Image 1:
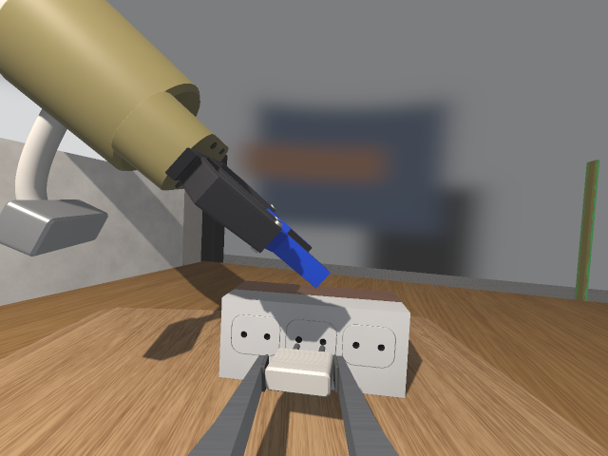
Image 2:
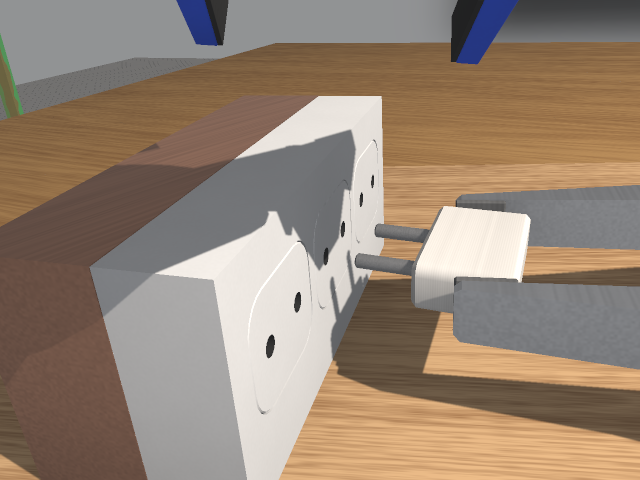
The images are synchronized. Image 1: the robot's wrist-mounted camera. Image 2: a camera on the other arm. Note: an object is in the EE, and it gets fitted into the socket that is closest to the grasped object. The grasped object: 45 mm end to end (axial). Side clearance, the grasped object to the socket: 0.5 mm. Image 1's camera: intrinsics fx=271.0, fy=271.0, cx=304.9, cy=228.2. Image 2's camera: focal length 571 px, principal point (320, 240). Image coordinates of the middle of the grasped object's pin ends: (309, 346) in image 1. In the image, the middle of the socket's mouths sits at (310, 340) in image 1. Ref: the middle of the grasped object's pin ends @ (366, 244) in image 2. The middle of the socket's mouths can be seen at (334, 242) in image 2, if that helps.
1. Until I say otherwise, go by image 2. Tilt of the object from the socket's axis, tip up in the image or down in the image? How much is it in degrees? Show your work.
Tip at (366, 244)
30 mm back along its center line: (467, 257)
If it were straight, that would be at (468, 252)
The difference has a component of 5.6 px down in the image
At about 3.5 px/mm, that's 5.6 / 3.5 = 1.6 mm
Its tail end leans asin(1.6 / 30) = 3° that way, so its tip points up in the image
So: 3 degrees up
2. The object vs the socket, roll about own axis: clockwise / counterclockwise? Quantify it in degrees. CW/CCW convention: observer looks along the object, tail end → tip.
3 degrees counterclockwise
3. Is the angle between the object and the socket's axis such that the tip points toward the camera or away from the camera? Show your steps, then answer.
If it were straight, the object would be seen about 78° from end-on
It's seen about 74° from end-on
Its tail end leans 78 - 74 = 4° toward the camera, so its tip points away from the camera
So: away
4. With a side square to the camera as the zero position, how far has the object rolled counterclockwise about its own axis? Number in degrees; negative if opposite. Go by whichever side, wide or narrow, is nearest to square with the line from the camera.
31
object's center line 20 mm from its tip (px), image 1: (304, 360)
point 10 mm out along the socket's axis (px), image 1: (309, 346)
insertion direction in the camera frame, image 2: [-0.95, -0.07, 0.29]
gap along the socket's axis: 10.0 mm
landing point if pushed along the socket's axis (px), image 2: (335, 242)
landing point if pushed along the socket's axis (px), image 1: (310, 340)
